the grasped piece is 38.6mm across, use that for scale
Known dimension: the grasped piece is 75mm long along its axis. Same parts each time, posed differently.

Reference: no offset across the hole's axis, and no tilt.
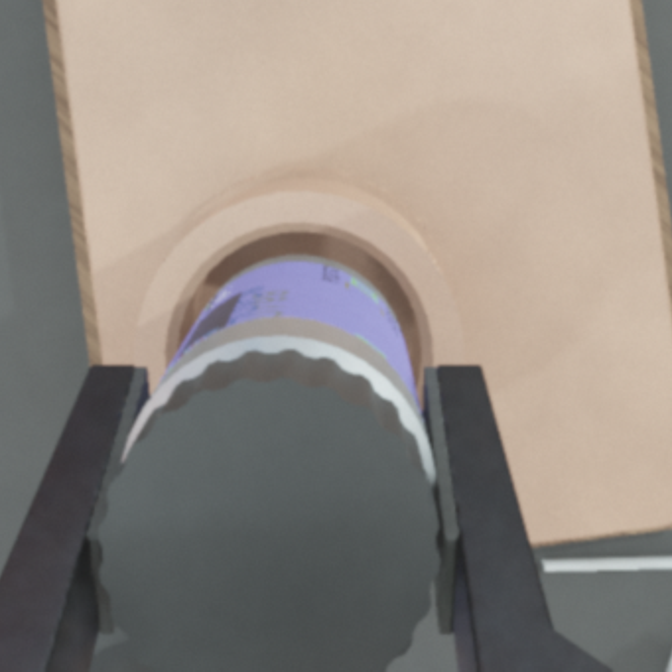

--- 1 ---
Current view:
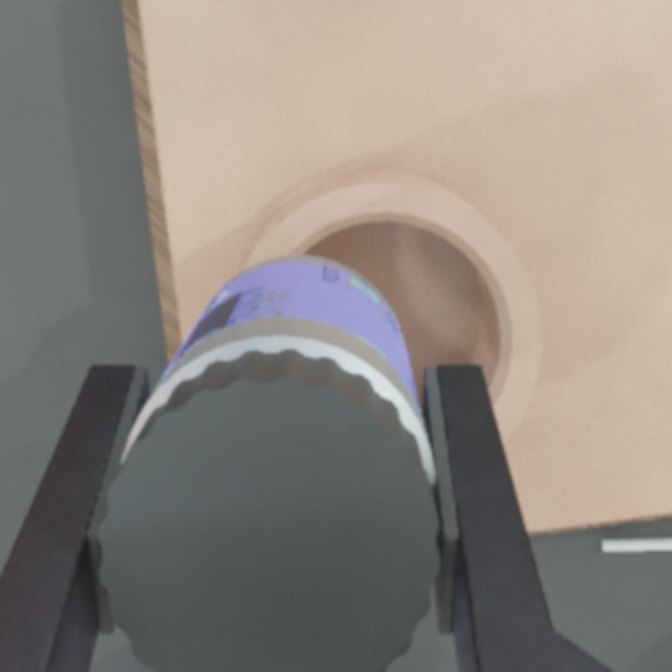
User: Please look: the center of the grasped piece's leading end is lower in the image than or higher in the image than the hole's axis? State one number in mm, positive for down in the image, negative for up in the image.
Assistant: 0.8
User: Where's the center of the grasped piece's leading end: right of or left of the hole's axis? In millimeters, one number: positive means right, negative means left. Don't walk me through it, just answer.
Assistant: -16.0

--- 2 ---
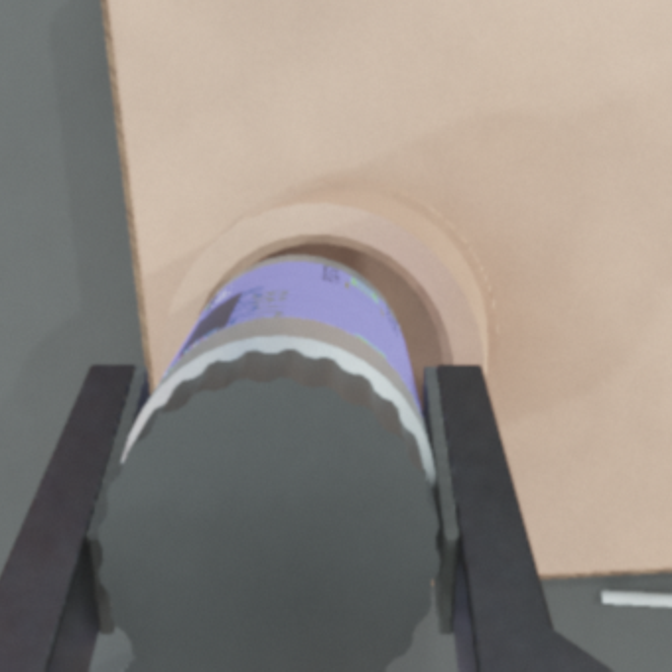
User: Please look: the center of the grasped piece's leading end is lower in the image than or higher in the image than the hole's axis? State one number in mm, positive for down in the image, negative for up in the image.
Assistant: -2.2
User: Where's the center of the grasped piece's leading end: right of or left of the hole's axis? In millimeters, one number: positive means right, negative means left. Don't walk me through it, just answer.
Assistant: -3.2

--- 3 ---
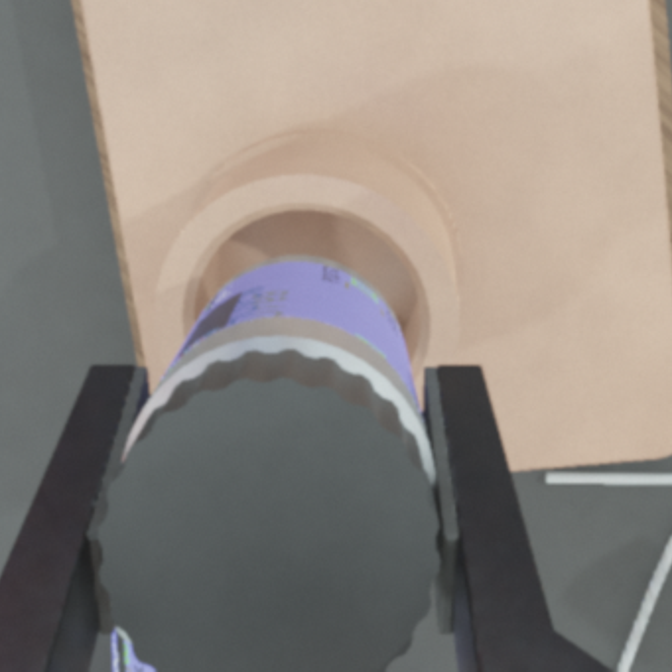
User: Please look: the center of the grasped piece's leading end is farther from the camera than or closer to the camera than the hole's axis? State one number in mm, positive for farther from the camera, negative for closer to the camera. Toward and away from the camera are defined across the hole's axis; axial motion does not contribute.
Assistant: -0.1
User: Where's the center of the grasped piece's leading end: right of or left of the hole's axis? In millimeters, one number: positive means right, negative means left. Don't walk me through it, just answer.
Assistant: 0.5
